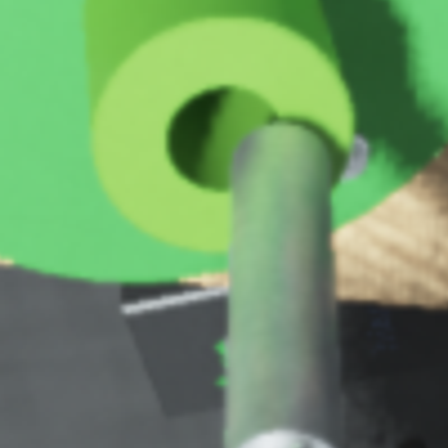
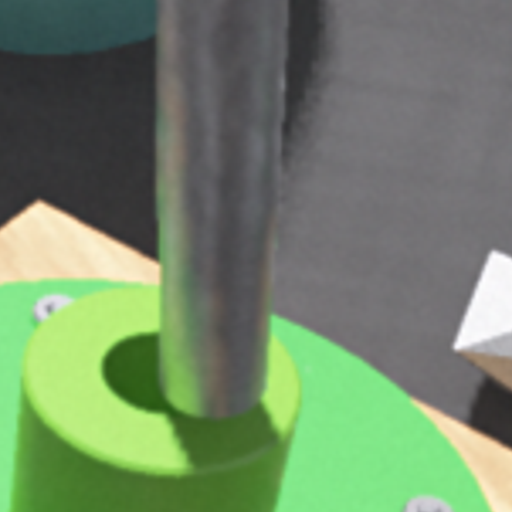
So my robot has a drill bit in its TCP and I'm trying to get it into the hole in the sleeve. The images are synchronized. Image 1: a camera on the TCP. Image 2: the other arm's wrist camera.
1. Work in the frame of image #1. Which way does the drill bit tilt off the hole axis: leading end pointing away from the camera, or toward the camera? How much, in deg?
toward, 4 deg
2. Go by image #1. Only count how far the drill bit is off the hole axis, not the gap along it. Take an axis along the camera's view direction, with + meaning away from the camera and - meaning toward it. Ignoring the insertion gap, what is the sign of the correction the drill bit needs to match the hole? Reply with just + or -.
-
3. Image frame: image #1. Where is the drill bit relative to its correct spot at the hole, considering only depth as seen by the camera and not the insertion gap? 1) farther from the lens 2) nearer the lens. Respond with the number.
1
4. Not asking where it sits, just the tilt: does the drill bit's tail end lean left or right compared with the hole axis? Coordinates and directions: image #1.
left
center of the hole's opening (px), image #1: [224, 139]
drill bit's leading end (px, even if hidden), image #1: [281, 160]
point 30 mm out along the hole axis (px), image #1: [258, 321]
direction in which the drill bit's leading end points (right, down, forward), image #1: [-0.03, -0.43, 0.90]
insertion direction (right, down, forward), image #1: [-0.13, -0.35, 0.93]
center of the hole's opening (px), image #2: [163, 372]
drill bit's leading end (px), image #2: [213, 387]
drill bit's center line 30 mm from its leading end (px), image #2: [221, 63]
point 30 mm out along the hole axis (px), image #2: [217, 47]
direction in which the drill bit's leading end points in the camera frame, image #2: [0.01, 0.64, 0.77]
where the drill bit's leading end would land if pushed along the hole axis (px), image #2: [210, 404]
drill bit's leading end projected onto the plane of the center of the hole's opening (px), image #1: [278, 151]
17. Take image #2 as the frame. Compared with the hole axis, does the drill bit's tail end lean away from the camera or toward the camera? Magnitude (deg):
toward, 3 deg
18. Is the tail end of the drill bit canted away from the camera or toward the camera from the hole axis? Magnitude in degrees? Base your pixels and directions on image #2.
toward, 3 deg
